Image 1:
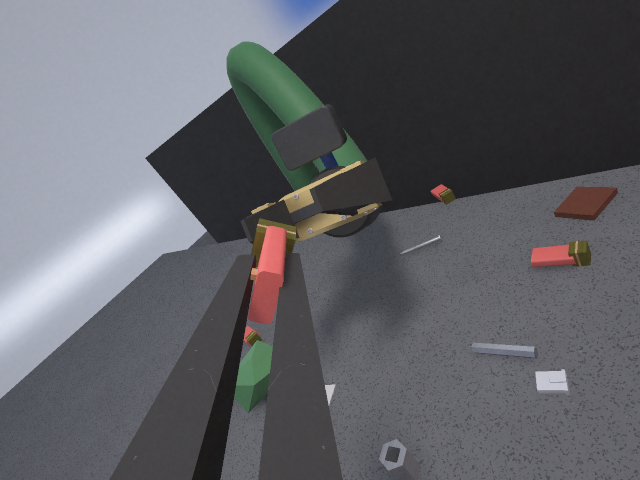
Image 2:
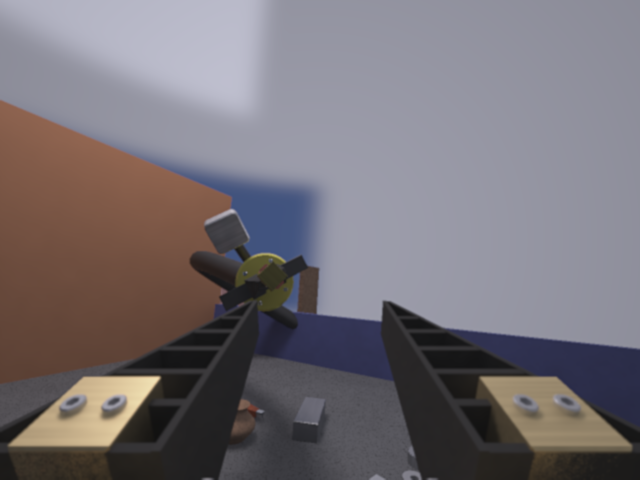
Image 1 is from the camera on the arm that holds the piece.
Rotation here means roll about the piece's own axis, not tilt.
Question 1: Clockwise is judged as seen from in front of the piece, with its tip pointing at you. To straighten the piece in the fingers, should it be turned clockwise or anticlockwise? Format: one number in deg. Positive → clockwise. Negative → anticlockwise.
16
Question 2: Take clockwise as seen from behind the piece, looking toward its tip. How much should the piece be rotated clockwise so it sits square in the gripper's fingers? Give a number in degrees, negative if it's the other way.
-16
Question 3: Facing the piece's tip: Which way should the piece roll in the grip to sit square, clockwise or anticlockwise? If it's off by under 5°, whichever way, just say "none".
Clockwise
